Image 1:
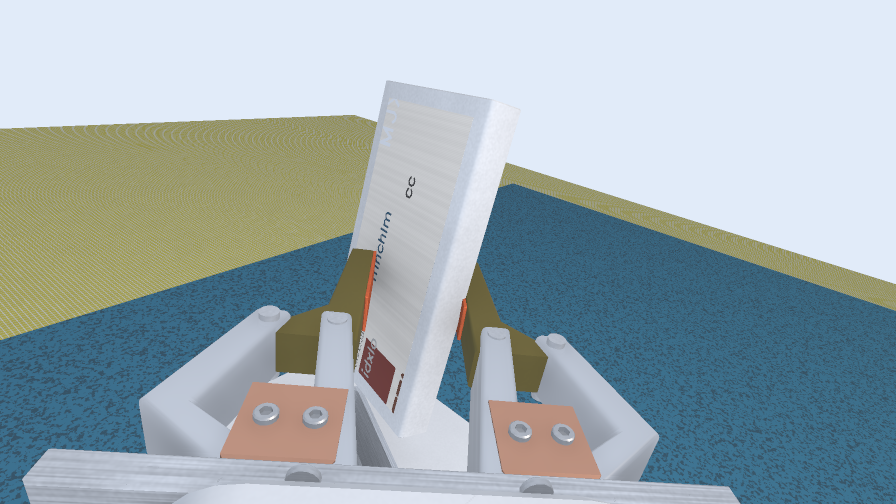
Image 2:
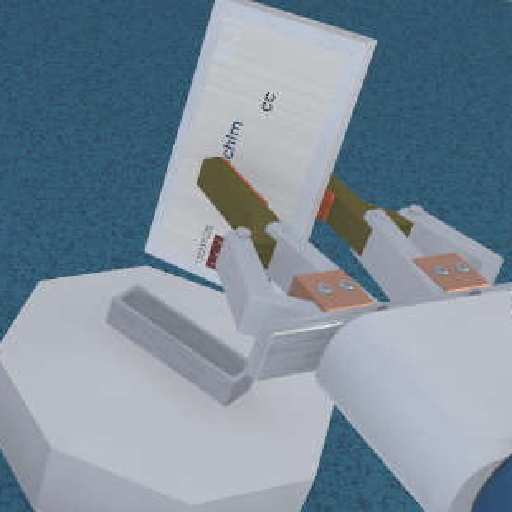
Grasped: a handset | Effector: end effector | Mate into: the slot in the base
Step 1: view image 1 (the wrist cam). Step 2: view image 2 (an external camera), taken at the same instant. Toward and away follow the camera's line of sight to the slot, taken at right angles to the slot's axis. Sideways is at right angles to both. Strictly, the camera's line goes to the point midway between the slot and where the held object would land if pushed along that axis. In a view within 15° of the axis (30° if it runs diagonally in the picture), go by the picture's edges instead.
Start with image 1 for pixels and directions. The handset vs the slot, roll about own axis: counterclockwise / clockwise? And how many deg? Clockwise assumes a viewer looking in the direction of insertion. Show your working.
Across its leading end, its midline runs from x=358, y=388 to x=386, y=383
Matched to the slot, that would run from x=357, y=386 to x=386, y=385
So it's rolled about 8° counterclockwise
Answer: counterclockwise, 8°
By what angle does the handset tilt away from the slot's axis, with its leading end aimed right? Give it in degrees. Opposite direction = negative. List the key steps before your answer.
Leading end at x=372, y=386
50 mm back along its center line: x=407, y=248
If it were straight, that would be at x=387, y=254
The difference has a component of 19.4 px right
At about 3.32 px/mm, that's 19.4 / 3.32 = 5.8 mm
Its back end leans asin(5.8 / 50) = 7° that way, so its leading end points left
Answer: -7
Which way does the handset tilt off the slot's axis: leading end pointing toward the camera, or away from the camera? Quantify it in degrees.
toward, 9°
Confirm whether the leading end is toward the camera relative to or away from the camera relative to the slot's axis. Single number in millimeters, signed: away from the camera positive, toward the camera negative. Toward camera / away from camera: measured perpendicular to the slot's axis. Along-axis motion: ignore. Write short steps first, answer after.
Image 1: leading end at x=372, y=386, slot at x=363, y=440
Image 2: leading end at x=213, y=276, slot at x=183, y=331
Let g be the gap along the axis, d the offset away from image 1's camera, and s the offset to the right in image 1
s ≈ 1.1 mm
In image 1 it looks 17.2 mm out along the axis: 0.68 g + 0.73 d = 17.2
In image 2 it looks 4.0 mm across the axis (right is positive): -0.66 d + 0.75 s = 4.0
Solving: g = 30.5 mm, d = -4.8 mm
Answer: -4.8
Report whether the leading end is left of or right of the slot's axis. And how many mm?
right, 1.1 mm
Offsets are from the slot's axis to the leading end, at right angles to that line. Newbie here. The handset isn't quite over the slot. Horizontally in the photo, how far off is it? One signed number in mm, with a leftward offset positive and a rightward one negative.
-1.1 mm
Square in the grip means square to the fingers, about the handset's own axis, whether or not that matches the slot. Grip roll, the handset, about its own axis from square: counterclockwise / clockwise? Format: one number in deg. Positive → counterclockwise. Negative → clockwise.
32
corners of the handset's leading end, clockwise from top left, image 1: x=326, y=348, x=352, y=345, x=428, y=432, x=398, y=439
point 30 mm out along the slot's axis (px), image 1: x=370, y=377
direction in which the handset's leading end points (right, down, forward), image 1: [-0.26, 0.93, 0.26]
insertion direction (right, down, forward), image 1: [-0.16, 0.89, 0.43]
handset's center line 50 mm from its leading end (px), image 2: x=253, y=149
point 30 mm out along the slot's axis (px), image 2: x=204, y=269
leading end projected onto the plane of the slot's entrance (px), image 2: x=192, y=338
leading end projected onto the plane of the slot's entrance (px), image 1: x=365, y=450
